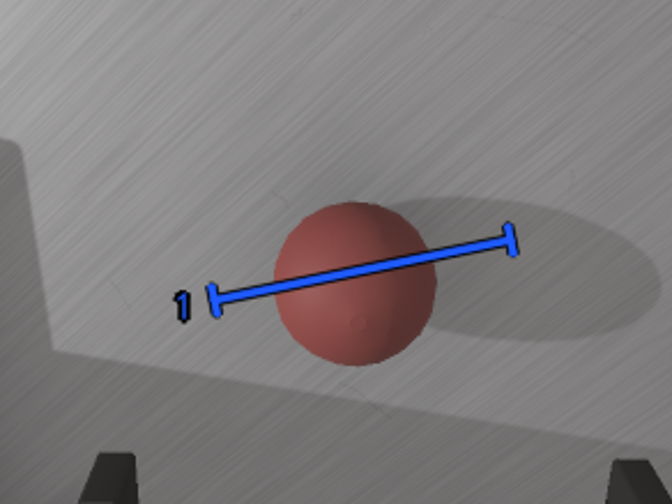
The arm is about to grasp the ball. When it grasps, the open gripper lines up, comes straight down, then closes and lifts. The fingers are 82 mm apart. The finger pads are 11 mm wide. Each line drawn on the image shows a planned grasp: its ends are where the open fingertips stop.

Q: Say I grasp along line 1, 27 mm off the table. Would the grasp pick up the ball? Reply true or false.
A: true
